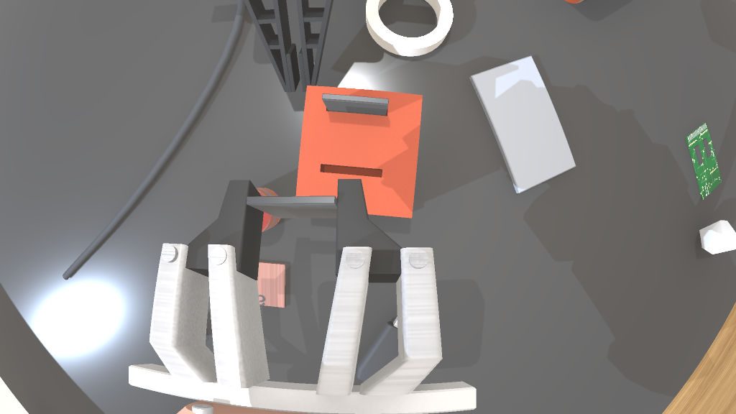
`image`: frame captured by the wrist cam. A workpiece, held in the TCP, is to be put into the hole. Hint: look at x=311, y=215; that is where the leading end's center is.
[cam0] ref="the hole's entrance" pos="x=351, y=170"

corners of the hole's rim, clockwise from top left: x=320, y=163, x=382, y=169, x=381, y=177, x=320, y=172
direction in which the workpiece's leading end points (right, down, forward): [0.02, 0.15, 0.99]
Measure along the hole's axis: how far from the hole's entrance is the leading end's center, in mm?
Can't tell exactly from nearly end-on: probably 15 to 31 mm. A side view would help.
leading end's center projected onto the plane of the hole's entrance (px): x=320, y=210
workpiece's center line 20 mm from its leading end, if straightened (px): x=300, y=221
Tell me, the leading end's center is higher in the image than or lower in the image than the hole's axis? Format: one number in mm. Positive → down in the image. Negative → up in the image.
16
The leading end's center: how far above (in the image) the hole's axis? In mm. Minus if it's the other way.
-16
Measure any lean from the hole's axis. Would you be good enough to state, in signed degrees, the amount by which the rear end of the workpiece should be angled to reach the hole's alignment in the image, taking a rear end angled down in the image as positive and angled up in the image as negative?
+12°
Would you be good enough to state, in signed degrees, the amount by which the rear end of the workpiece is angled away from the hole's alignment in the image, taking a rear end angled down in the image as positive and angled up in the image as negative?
-12°
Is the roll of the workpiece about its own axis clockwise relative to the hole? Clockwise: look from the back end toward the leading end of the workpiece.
no
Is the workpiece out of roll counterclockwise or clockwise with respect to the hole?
counterclockwise
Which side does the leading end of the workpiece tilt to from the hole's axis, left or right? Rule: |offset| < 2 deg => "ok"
ok
